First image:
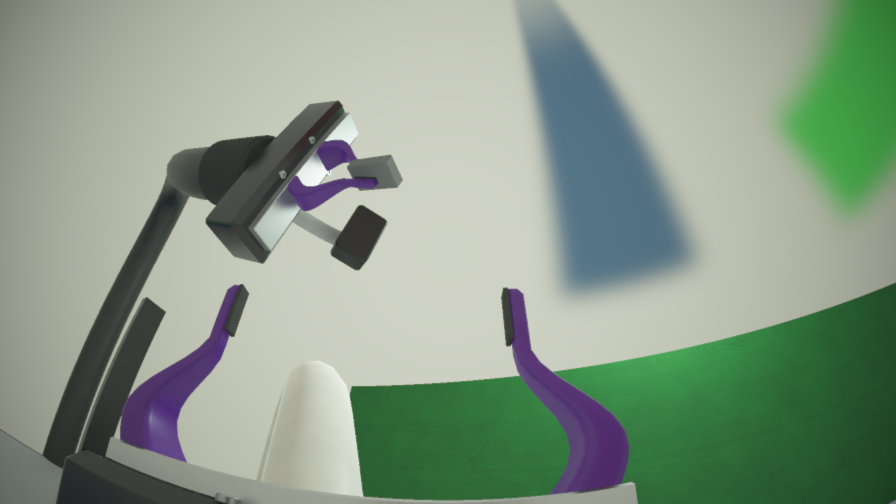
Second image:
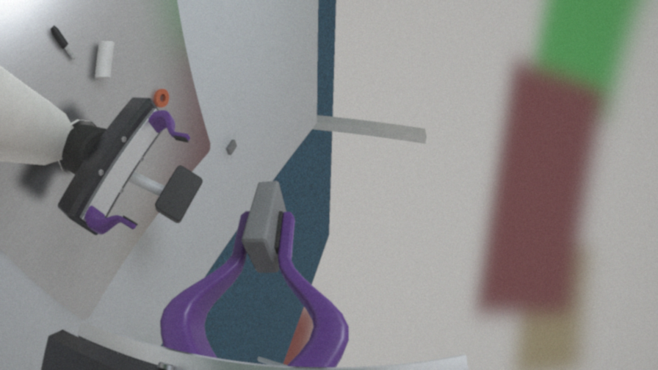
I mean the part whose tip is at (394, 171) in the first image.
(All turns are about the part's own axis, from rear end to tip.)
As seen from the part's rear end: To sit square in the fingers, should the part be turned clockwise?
Yes

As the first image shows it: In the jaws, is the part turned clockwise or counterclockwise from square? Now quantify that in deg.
5° clockwise

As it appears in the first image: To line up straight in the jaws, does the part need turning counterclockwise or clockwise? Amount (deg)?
5° counterclockwise

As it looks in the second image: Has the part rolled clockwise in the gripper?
No
